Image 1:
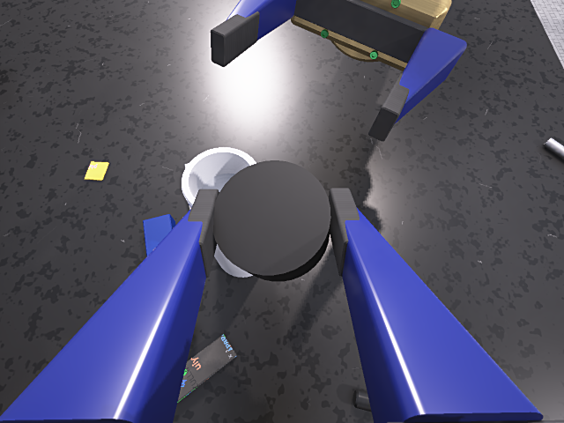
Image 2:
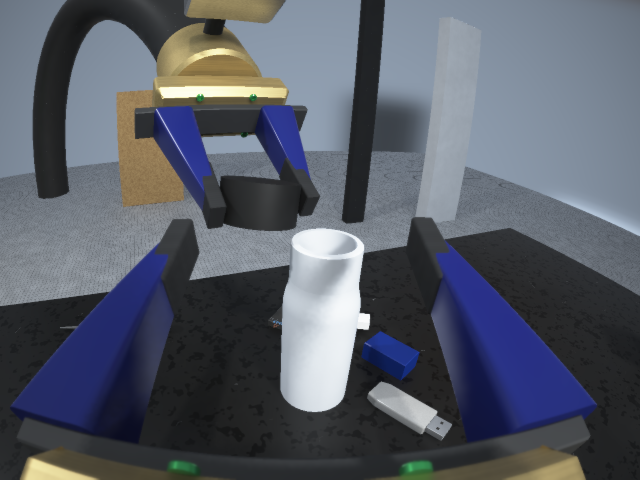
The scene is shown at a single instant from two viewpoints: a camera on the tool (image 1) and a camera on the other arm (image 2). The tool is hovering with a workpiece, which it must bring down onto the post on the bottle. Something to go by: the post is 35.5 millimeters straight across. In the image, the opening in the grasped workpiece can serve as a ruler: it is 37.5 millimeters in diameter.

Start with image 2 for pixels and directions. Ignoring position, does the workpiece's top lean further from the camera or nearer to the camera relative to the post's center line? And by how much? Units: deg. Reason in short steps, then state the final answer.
Lower end at (256, 221)
20 mm back along its center line: (260, 182)
If it were straight, that would be at (257, 183)
The difference has a component of 1.9 px further from the camera
At about 0.54 px/mm, that's 1.9 / 0.54 = 3.5 mm
Its top leans asin(3.5 / 20) = 10° that way, so its lower end points nearer to the camera
Answer: 10° further
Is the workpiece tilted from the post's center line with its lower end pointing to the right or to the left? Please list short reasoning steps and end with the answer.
Lower end at (256, 221)
20 mm back along its center line: (260, 182)
If it were straight, that would be at (257, 183)
The difference has a component of 2.8 px to the right
At about 2.02 px/mm, that's 2.8 / 2.02 = 1.4 mm
Its top leans asin(1.4 / 20) = 4° that way, so its lower end points to the left
Answer: left
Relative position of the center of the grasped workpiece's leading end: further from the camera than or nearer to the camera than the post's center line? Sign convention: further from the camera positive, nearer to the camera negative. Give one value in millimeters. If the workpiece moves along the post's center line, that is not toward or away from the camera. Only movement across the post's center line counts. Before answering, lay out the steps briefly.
Image 2: lower end at (256, 221), post at (327, 241)
Image 1: lower end at (278, 230), post at (221, 178)
Let g be the gap along the axis, d the offset away from image 2's camera, and s the offset to the right in image 2
s ≈ -35.4 mm
In image 2 it looks 6.6 mm out along the axis: 0.92 g + 0.39 d + 0.04 s = 6.6
In image 1 it looks -26.1 mm out along the axis: 0.55 g - 0.57 d + 0.61 s = -26.1
Solving: g = 3.8 mm, d = 11.6 mm
Answer: 11.6
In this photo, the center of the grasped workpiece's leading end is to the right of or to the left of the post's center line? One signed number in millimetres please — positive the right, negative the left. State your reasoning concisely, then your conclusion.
Lower end at (256, 221), post at (327, 241)
Gap along the axis ≈ 3.9 mm
Pushed straight on, it lands at (256, 229)
Its miss has a component of 71.8 px to the left
Scale that way ≈ 2.03 px/mm
Offset = 71.8 / 2.03 = 35.4 mm
Answer: -35.4
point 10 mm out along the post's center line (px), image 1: (216, 165)
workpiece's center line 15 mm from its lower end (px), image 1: (272, 219)
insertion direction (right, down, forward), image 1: [-0.01, 0.43, 0.90]
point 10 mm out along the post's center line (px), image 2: (329, 222)
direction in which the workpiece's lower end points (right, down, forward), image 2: [-0.13, 0.97, 0.23]
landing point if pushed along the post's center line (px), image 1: (278, 234)
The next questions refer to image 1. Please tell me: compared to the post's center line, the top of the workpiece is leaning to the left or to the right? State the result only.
left
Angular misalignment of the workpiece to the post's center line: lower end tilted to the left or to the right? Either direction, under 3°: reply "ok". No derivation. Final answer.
right
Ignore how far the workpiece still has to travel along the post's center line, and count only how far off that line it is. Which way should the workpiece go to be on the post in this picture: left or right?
left
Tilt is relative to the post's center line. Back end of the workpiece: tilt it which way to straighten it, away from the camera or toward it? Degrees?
Away from the camera, 5°
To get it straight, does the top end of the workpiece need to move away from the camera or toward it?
Away
